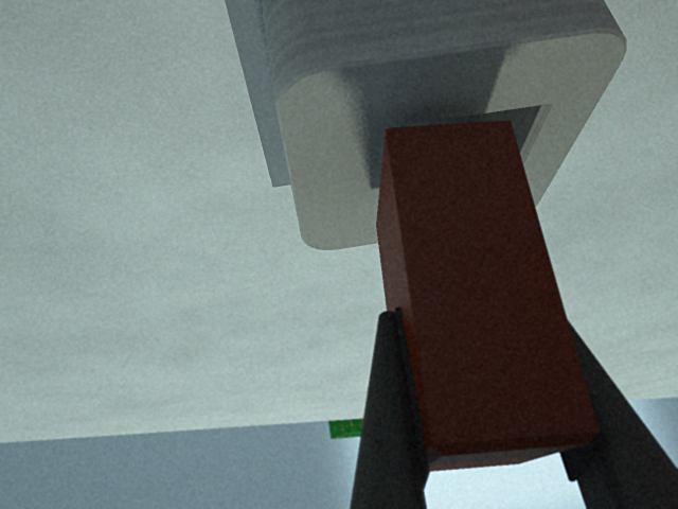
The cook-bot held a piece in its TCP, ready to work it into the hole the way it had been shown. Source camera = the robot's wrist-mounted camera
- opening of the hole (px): (461, 174)
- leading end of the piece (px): (432, 174)
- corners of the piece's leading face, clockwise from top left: (391, 127), (499, 119), (464, 210), (381, 216)
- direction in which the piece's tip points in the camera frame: [-0.08, -0.89, 0.45]
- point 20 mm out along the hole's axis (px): (496, 282)
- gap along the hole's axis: 5 mm
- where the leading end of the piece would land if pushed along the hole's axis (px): (425, 148)

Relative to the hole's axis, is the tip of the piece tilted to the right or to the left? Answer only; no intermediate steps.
right

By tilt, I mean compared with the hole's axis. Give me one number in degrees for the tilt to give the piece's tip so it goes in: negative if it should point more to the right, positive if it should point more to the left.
+4°

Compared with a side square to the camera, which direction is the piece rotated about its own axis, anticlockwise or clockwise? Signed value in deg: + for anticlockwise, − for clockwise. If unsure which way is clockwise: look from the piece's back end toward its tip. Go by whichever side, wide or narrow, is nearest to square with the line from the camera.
-14

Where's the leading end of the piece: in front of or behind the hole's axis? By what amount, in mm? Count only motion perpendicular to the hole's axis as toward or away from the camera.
11 mm in front
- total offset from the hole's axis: 11 mm
